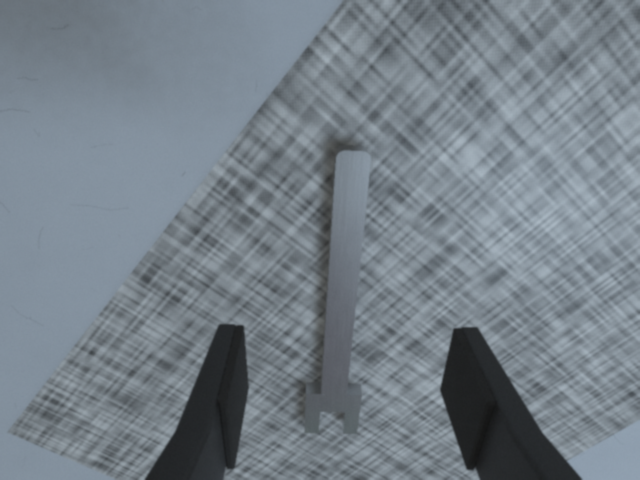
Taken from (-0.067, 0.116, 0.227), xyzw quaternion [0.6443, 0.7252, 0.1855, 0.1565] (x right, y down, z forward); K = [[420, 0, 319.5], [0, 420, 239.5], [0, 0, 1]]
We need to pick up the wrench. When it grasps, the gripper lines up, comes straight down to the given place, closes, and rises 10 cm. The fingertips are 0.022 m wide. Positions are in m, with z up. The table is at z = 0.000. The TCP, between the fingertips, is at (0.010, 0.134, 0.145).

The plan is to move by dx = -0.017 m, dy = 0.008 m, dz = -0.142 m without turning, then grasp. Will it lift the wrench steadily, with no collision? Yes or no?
No
